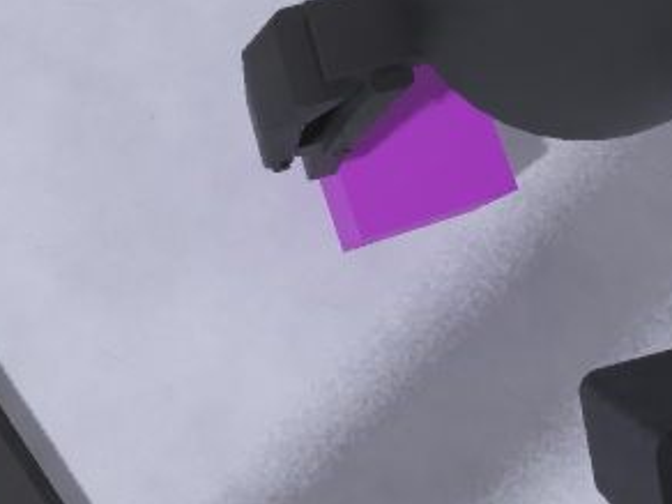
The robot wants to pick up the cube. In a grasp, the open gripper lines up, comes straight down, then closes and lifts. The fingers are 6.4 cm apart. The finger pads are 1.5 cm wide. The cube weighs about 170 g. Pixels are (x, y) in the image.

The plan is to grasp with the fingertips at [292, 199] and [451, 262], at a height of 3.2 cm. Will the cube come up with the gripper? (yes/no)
no
